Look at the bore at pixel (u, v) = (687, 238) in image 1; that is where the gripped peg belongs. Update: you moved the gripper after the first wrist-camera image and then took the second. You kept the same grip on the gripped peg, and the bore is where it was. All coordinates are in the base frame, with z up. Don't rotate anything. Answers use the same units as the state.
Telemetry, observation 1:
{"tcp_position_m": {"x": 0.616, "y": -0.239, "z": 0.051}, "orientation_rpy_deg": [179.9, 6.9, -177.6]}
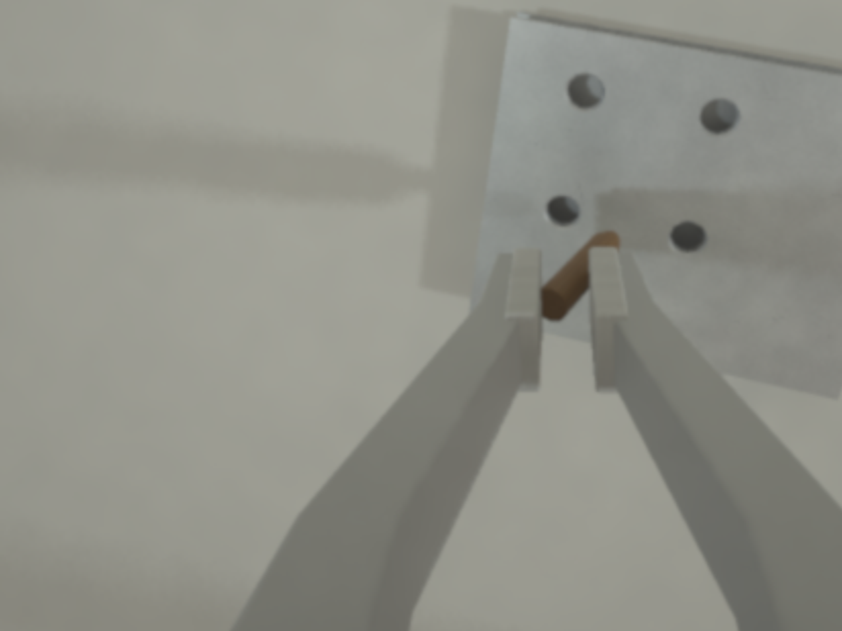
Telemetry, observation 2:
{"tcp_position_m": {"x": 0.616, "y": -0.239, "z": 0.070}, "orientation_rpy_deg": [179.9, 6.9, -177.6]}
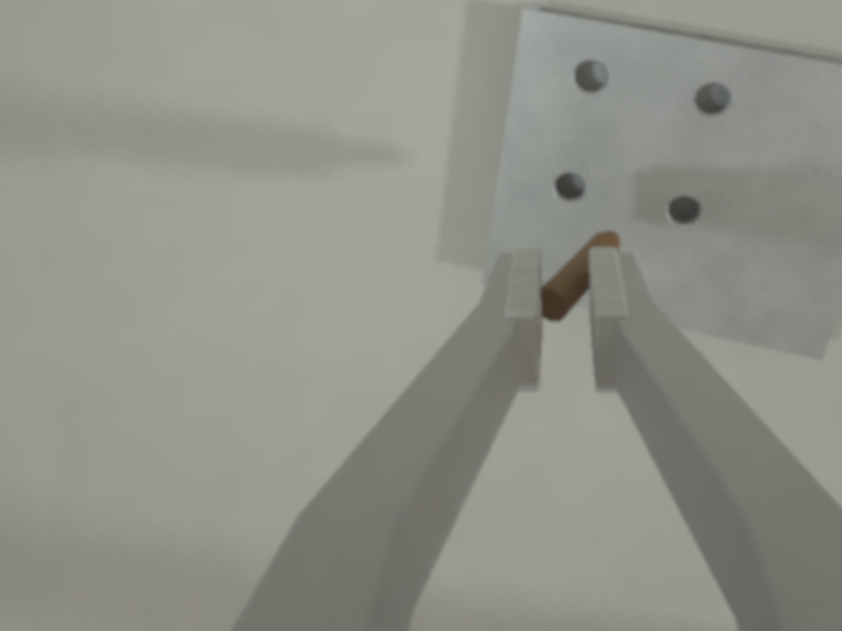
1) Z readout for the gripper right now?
0.070 m

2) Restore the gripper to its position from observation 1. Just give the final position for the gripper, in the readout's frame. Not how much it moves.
{"x": 0.616, "y": -0.239, "z": 0.051}
